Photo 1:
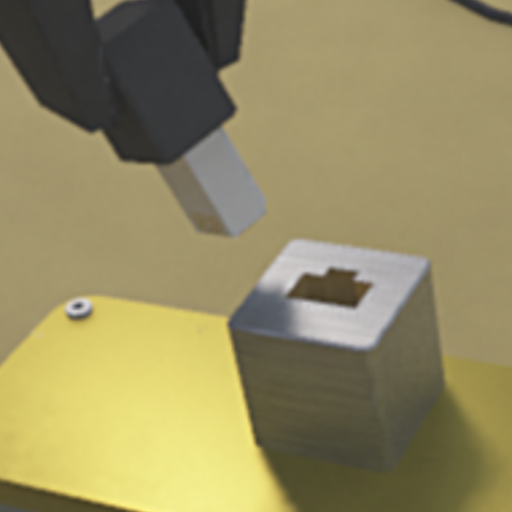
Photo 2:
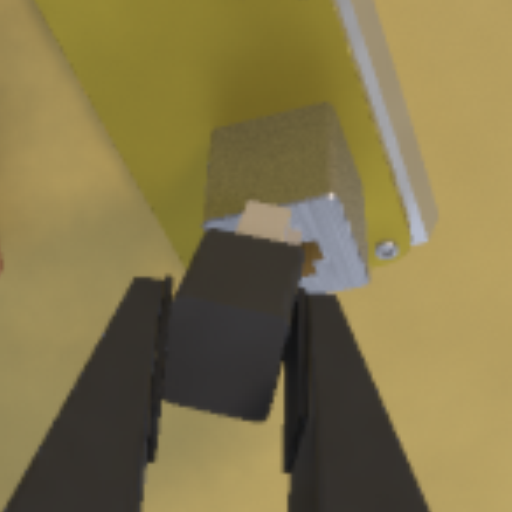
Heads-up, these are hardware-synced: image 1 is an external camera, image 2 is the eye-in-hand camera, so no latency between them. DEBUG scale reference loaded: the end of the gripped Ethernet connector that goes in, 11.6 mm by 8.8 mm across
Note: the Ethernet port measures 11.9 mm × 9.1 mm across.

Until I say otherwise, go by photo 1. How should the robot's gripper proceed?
Tilt the gripped Ethernet connector's rear end 19° right and 11° toward the camera, pivoting on its tip. Twist it 25° counterclockwise, as seen from its rear end. Shift the gripped Ethernet connector 12.0 mm right and 8.7 mm toward the camera. Then slide it straight in.
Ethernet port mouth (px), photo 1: (329, 290)
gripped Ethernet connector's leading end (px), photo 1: (232, 223)
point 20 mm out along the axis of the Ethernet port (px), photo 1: (308, 173)
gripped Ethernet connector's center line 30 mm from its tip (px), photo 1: (124, 47)
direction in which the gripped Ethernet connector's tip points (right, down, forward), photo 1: [0.46, 0.77, 0.44]
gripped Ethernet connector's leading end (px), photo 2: (264, 237)
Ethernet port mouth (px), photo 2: (288, 256)
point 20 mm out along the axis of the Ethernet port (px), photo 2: (288, 352)
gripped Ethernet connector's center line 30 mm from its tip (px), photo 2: (227, 344)
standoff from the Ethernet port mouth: 9.0 mm
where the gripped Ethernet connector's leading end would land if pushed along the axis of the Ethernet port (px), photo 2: (265, 195)
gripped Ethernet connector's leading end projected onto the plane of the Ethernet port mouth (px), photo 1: (243, 273)

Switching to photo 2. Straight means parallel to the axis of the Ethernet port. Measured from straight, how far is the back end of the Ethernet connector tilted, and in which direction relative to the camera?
20°, toward the camera

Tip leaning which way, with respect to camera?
Away from the camera.
